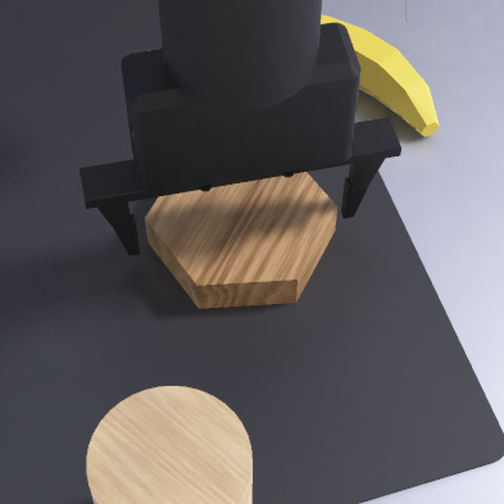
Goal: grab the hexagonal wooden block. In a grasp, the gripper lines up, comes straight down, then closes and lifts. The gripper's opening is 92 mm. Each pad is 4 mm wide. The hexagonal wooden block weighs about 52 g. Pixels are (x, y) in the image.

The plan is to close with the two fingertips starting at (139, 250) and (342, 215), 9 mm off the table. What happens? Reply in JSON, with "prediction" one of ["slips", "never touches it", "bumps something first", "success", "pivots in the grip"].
{"prediction": "success"}
